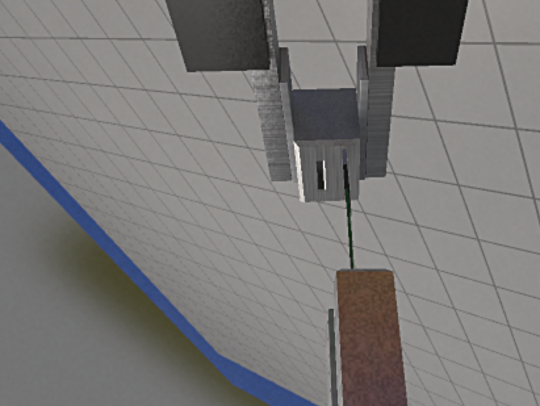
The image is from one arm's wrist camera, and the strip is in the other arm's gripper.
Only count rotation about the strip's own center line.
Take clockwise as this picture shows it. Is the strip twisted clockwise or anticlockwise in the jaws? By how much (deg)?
Anticlockwise, 9.7°

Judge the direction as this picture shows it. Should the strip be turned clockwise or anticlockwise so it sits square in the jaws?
Clockwise

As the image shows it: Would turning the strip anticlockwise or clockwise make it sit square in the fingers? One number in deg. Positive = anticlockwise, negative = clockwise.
-9.7
